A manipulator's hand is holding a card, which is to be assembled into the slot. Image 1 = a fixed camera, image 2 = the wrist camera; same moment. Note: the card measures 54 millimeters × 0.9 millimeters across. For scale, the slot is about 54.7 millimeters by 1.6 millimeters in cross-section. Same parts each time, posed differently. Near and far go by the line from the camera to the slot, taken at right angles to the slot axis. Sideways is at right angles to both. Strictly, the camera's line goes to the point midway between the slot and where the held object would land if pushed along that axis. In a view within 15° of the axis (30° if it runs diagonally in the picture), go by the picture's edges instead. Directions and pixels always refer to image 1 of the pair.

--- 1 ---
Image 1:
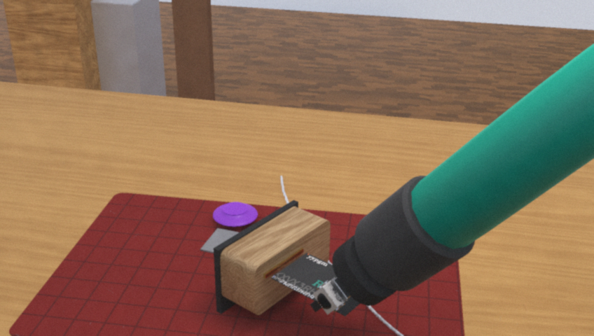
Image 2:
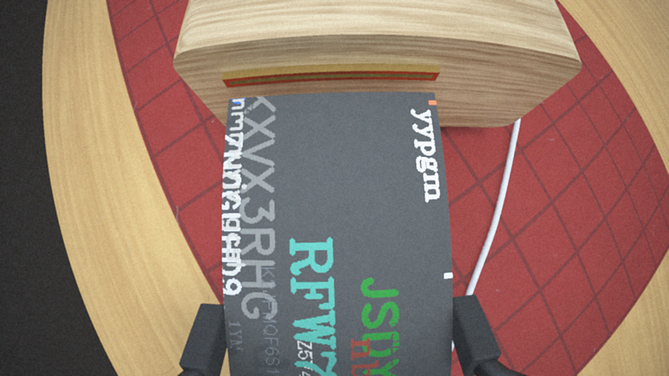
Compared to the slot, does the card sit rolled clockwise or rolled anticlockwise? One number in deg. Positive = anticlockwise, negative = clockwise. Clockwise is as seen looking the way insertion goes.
0
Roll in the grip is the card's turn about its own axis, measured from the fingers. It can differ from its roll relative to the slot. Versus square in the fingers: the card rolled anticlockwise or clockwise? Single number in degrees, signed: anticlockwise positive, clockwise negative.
0
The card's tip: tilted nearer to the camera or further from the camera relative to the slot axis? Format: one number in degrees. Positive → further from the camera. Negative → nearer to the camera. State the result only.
0
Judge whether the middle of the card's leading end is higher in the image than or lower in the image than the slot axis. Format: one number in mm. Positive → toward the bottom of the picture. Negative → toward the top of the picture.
0
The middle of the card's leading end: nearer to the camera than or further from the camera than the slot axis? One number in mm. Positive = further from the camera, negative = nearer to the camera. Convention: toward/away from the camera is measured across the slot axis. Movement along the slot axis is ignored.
0
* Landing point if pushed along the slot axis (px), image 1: [285, 263]

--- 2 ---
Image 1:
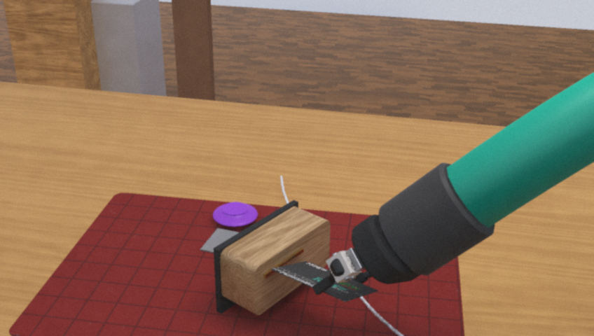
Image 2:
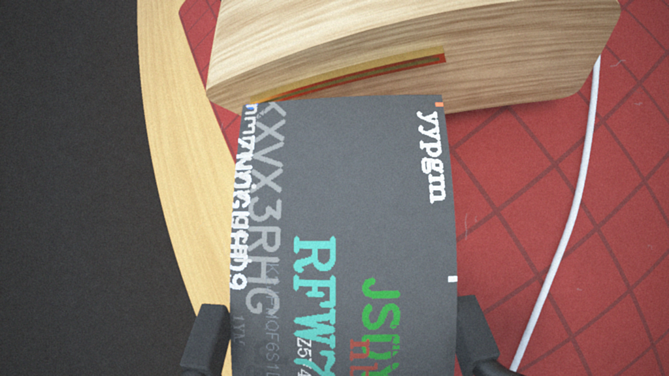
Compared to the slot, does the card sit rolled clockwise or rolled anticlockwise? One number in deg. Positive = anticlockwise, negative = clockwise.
-19
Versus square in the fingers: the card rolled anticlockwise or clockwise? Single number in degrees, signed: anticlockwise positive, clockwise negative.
6
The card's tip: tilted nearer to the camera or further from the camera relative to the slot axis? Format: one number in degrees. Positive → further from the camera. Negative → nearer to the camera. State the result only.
3
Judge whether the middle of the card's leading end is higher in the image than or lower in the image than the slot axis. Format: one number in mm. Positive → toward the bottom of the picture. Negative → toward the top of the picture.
0
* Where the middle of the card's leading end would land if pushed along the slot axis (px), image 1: [285, 263]

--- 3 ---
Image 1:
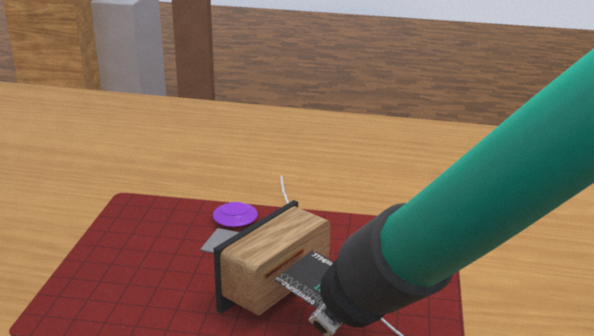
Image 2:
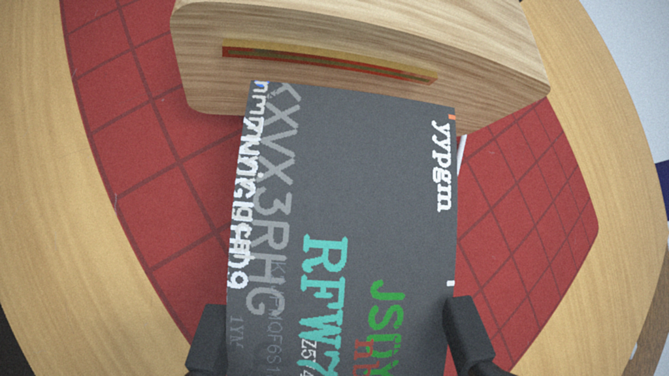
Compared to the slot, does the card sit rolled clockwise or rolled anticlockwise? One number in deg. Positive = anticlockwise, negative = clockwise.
10
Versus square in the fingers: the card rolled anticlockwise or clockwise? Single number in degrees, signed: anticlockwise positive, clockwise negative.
-9
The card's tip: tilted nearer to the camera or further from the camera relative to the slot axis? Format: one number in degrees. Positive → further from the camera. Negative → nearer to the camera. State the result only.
2
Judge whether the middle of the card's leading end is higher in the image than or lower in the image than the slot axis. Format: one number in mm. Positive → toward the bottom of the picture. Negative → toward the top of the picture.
-3
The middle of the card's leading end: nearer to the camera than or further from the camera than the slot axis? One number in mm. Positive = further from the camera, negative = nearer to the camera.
5
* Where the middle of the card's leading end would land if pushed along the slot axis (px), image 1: [288, 261]

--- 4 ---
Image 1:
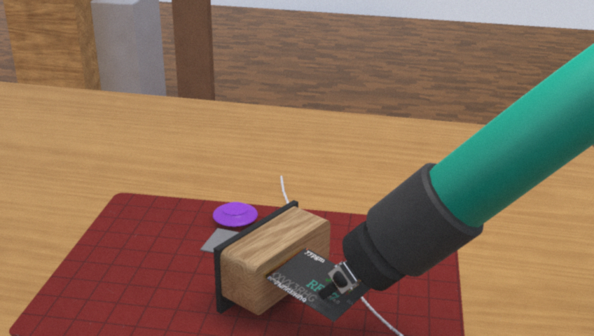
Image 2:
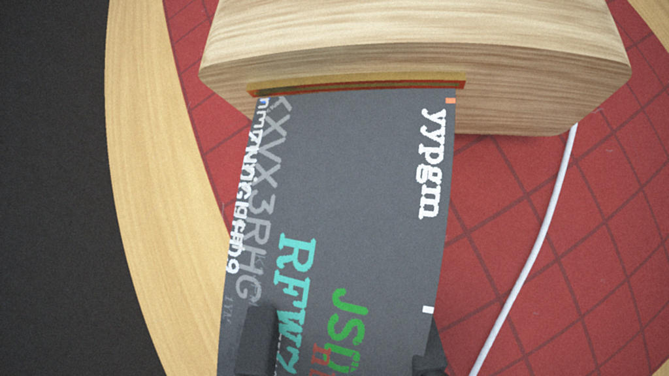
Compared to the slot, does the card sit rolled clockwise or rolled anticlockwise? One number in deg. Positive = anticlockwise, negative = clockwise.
12
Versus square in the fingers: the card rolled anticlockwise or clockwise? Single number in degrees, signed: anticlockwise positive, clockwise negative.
25
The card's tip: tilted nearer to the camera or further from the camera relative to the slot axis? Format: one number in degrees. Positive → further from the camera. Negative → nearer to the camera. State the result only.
4
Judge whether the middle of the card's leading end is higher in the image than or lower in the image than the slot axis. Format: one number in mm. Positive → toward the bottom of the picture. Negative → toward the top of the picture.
-1
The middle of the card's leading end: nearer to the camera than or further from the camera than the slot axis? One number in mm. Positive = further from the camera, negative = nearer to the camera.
-2
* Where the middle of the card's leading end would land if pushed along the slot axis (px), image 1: [284, 261]

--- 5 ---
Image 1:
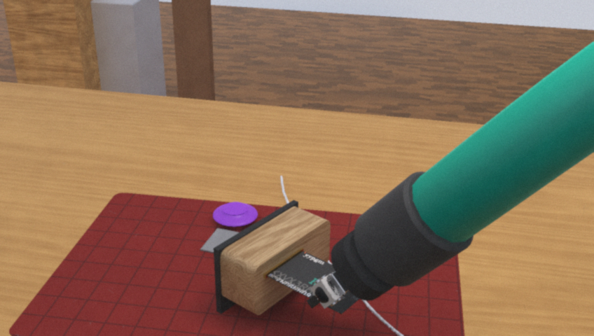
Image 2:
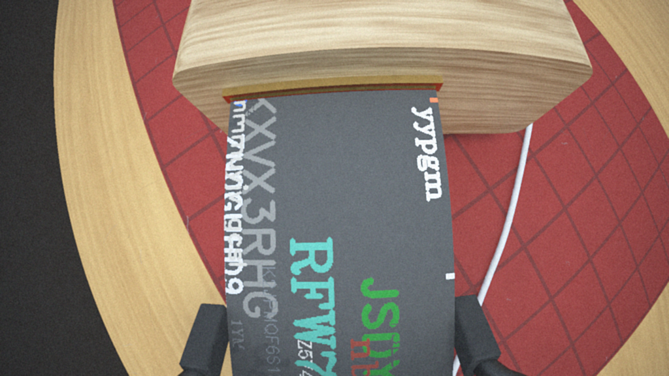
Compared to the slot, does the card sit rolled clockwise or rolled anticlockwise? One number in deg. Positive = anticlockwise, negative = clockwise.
0
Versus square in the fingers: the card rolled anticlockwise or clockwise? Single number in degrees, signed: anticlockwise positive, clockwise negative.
3
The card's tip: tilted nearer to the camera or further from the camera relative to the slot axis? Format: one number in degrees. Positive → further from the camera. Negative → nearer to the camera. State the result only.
0
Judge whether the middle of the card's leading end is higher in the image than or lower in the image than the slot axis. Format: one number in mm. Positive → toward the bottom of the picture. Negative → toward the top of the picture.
0
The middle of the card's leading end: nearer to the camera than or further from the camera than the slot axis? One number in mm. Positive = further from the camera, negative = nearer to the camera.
0
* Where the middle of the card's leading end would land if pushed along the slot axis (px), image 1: [285, 263]
